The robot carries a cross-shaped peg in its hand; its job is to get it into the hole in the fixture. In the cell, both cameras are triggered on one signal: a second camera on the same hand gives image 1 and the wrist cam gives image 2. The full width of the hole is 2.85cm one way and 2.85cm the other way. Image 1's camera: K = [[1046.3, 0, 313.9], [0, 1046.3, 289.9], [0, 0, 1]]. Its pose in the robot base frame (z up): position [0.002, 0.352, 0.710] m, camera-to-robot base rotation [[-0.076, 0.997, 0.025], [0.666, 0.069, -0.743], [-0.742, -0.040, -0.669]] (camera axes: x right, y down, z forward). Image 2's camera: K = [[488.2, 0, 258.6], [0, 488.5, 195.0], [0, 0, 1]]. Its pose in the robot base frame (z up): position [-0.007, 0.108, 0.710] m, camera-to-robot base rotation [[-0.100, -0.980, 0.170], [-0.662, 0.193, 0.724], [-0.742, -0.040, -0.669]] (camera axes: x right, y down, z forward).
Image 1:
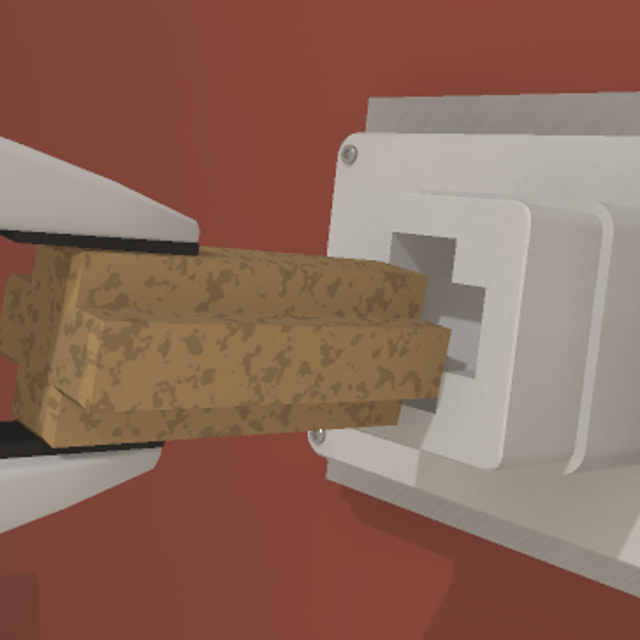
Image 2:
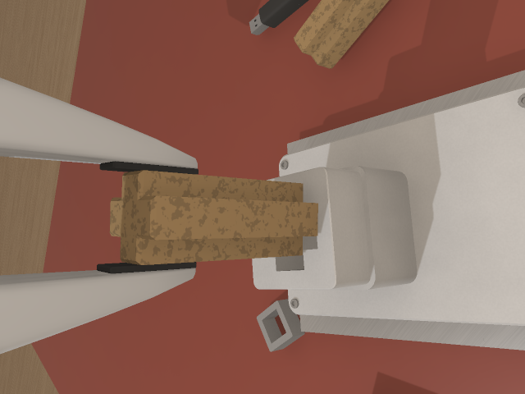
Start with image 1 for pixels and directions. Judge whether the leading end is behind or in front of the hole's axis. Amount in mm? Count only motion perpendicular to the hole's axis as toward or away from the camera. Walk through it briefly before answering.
Image 1: leading end at [393, 342], hole at [413, 320]
Image 2: leading end at [293, 219], hole at [287, 231]
Let g be the gap along the axis, d the offset away from image 1's camera, and s the offset downward in image 1
s ≈ 3.7 mm
In image 1 it looks 3.3 mm out along the axis: 0.68 g + 0.74 d - 0.01 s = 3.3
In image 2 it looks -2.4 mm out along the axis: 0.7 g - 0.7 d + 0.15 s = -2.4
Solving: g = 0.2 mm, d = 4.4 mm
Answer: behind, 4.4 mm
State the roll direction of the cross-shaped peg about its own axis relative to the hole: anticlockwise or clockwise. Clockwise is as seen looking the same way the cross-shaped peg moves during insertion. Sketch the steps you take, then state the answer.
Across its leading end, its midline runs from [379, 407] to [407, 275]
Matched to the hole, that would run from [385, 409] to [401, 273]
So it's rolled about 7° clockwise
Answer: clockwise
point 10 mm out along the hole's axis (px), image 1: [371, 319]
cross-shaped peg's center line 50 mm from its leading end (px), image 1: [140, 339]
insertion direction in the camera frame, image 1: [0.74, 0.04, 0.67]
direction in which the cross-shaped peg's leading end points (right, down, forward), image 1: [0.74, 0.04, 0.67]
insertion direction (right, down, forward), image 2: [0.74, 0.04, 0.67]
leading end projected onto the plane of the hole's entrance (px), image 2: [293, 219]
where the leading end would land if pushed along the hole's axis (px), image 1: [394, 342]
